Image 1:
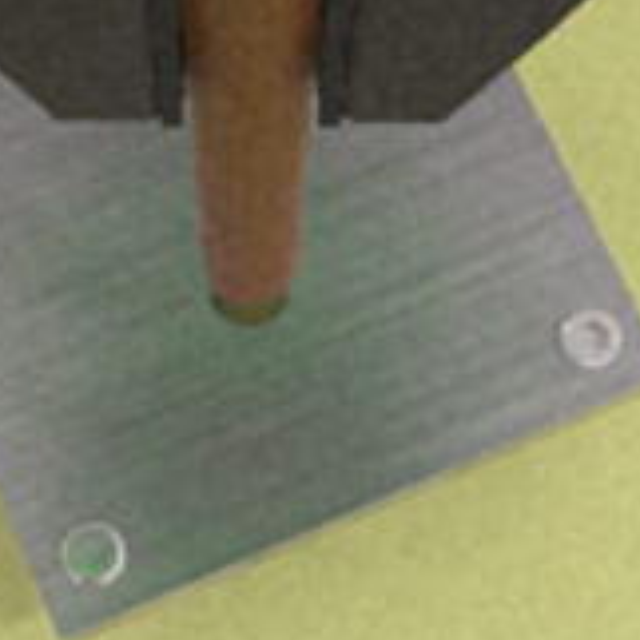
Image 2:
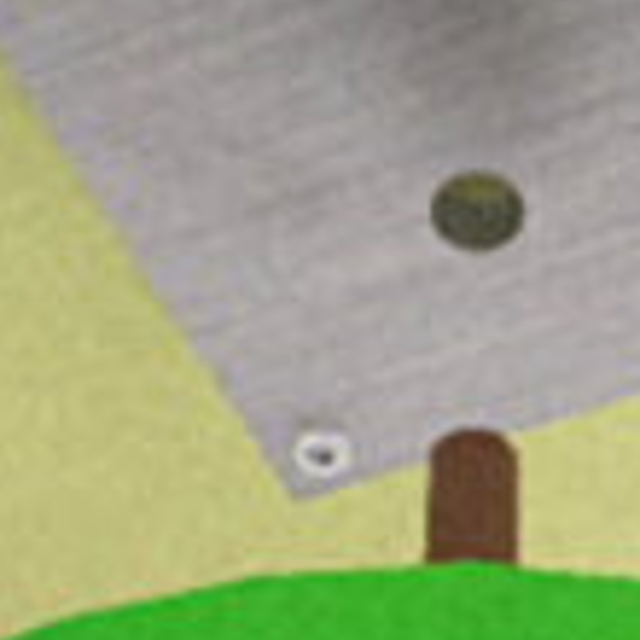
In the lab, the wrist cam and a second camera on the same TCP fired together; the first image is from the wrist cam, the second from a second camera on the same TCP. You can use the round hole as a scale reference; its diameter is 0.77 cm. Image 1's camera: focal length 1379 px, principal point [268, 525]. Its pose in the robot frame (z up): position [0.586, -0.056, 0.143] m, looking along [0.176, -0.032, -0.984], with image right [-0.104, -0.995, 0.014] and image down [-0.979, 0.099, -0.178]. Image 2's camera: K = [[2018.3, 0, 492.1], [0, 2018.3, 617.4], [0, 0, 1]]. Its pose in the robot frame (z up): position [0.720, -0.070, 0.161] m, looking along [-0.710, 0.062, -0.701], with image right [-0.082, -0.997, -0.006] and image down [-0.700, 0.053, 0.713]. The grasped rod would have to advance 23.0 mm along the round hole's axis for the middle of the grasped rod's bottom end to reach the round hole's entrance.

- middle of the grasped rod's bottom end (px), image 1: [250, 258]
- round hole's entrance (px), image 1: [249, 286]
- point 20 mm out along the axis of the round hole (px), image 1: [249, 193]
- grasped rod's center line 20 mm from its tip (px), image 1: [250, 130]
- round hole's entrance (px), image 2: [477, 212]
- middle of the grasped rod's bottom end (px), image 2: [473, 462]
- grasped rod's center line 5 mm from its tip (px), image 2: [472, 508]
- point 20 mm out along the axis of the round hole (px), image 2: [474, 370]
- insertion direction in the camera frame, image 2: [0.01, -0.71, 0.70]
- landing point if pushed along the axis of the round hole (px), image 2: [477, 277]
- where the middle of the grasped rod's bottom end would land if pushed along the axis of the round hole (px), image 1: [250, 354]
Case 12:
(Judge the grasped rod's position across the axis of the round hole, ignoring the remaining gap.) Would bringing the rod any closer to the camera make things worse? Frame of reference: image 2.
No
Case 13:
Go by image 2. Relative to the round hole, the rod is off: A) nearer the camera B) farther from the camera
B
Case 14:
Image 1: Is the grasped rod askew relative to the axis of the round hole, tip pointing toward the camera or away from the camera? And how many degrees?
0.0 deg
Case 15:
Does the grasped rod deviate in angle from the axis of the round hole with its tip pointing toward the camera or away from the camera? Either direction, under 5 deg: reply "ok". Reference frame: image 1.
ok
